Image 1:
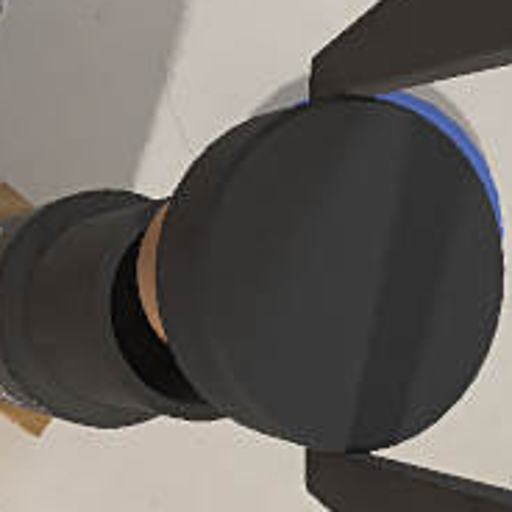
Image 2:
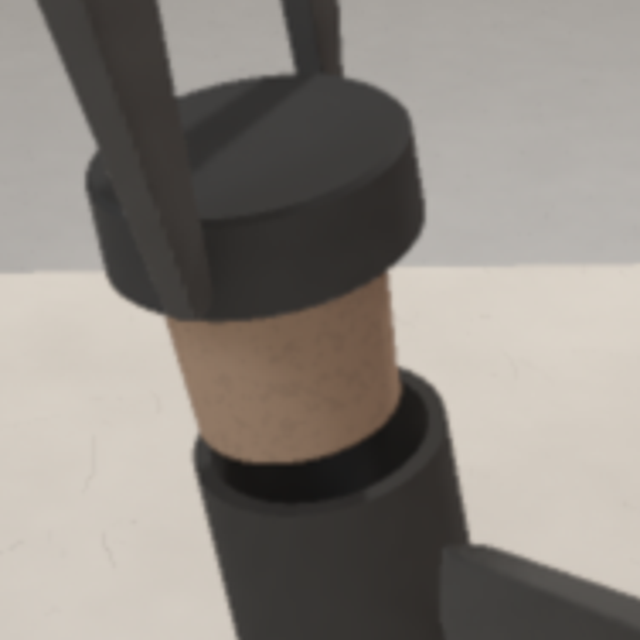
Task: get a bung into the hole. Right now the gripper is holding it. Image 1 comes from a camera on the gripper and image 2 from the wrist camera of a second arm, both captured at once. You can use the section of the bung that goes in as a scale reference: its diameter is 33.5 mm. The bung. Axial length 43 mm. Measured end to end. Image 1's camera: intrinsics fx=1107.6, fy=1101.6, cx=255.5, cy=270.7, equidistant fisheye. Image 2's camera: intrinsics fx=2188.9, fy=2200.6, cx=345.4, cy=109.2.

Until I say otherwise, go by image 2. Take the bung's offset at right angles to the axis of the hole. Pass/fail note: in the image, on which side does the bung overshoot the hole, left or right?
Left
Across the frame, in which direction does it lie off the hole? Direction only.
left
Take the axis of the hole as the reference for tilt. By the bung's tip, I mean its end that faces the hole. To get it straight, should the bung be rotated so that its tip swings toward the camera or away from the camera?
Away from the camera
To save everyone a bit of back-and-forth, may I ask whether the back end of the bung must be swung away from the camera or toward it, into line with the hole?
Toward
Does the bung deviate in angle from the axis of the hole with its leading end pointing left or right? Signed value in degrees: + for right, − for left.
-1
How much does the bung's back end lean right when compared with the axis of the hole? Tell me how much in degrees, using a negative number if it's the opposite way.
+1
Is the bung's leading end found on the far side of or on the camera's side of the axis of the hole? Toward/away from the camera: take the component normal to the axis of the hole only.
camera's side
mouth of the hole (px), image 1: (204, 306)
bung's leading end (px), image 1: (225, 272)
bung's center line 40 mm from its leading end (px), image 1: (353, 274)
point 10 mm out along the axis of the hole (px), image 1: (228, 306)
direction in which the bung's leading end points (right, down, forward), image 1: [-0.44, 0.00, 0.90]
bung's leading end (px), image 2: (298, 402)
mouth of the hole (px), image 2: (319, 433)
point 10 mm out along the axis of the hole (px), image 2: (307, 379)
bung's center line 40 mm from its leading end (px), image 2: (251, 163)
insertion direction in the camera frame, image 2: [0.17, 0.88, 0.45]
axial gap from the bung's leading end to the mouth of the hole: 9.7 mm
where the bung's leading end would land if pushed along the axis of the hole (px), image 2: (309, 455)
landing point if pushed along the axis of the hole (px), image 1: (202, 274)
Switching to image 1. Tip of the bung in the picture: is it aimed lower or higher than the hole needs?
higher
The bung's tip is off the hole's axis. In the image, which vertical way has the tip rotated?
Up
